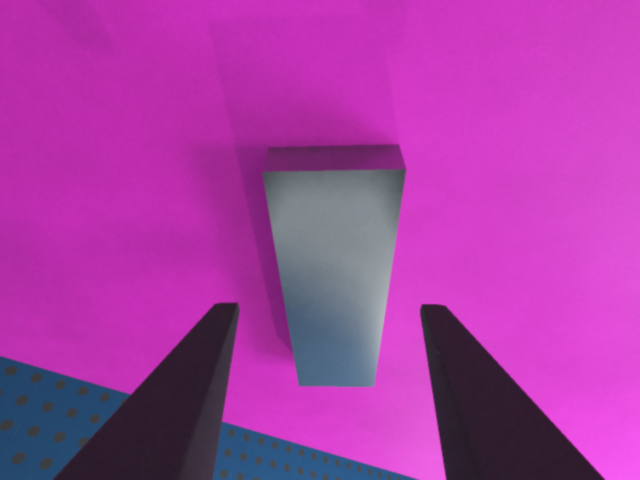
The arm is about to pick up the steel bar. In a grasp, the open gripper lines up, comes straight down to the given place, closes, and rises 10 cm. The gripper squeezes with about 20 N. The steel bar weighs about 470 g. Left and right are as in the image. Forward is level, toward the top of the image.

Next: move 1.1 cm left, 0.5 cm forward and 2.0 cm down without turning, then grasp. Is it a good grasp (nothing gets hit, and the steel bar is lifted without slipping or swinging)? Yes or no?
No

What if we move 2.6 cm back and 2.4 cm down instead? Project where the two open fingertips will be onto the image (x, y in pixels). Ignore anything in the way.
(260, 295) and (396, 296)

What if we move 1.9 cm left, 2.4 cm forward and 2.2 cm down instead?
(179, 198) and (360, 198)

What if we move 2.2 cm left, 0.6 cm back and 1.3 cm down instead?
(186, 285) and (346, 286)

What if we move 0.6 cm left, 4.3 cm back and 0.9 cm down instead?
(245, 352) and (381, 353)

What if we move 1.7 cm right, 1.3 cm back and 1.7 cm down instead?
(300, 290) and (453, 291)
